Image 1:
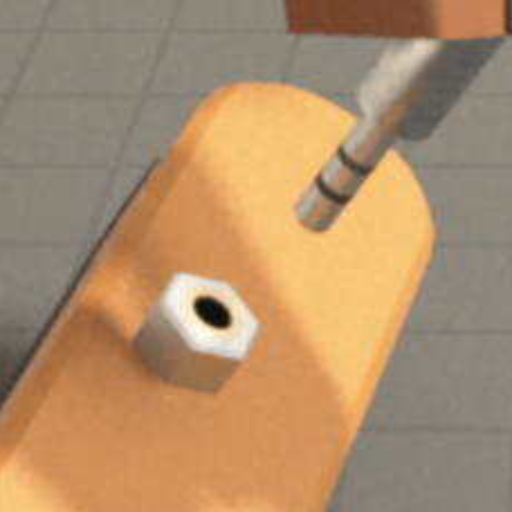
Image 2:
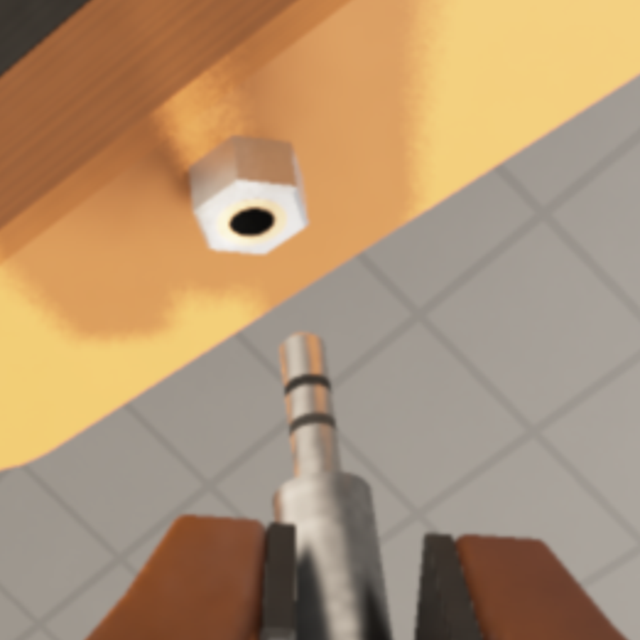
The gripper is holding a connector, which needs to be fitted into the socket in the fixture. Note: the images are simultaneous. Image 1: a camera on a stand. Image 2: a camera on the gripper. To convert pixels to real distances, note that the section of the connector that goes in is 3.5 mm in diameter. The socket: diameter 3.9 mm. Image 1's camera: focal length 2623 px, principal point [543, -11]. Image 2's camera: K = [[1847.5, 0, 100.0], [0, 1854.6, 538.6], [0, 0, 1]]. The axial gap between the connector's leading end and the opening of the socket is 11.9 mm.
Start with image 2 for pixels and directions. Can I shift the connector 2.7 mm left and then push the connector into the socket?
Yes. It's already straight, so go ahead.
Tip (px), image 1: [308, 221]
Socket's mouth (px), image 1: [212, 313]
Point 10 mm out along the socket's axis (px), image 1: [270, 235]
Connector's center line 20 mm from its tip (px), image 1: [433, 55]
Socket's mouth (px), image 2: [251, 221]
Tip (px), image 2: [301, 341]
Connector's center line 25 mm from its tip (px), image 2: [339, 630]
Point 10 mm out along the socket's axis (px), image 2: [263, 322]
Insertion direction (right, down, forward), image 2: [-0.05, -0.87, 0.49]
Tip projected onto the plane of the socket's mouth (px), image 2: [285, 220]
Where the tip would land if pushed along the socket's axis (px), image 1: [238, 313]
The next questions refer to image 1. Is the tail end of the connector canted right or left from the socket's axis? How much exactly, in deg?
0 deg
